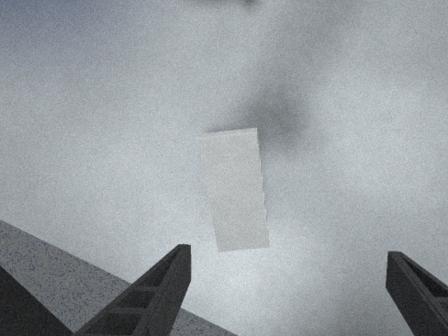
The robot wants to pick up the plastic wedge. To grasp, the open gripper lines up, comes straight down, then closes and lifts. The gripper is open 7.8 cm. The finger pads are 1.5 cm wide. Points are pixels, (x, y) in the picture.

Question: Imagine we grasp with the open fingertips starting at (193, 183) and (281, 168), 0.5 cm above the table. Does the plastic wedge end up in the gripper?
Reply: Yes
